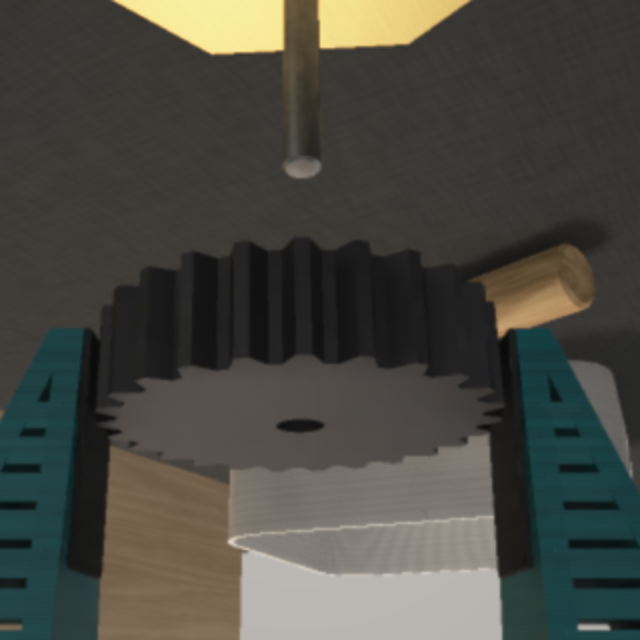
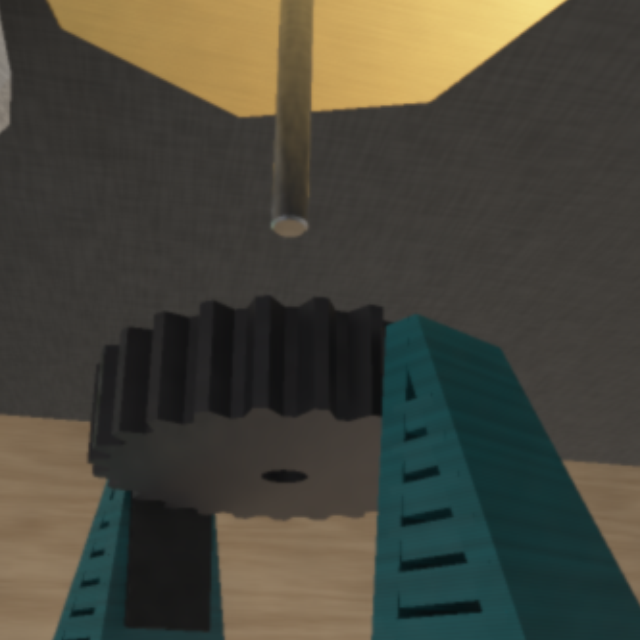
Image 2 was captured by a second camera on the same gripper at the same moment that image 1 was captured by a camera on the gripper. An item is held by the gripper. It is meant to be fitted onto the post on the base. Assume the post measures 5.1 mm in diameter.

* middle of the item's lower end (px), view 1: [298, 330]
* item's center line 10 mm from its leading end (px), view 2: [284, 458]
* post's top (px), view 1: [302, 169]
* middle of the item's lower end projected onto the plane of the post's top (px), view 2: [291, 232]
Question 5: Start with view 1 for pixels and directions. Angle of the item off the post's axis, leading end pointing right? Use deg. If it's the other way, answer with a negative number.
-1
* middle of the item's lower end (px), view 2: [286, 384]
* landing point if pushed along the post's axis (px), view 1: [298, 172]
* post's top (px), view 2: [289, 228]
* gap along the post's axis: 2.25 cm
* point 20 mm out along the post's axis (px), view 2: [284, 363]
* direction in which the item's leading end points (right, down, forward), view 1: [-0.02, -0.94, 0.33]
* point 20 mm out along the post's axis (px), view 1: [302, 308]
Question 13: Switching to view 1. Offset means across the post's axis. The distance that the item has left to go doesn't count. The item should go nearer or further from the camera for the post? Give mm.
Nearer, 0.7 mm.
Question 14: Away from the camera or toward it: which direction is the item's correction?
Toward the camera.
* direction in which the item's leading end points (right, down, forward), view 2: [0.02, -0.94, 0.33]
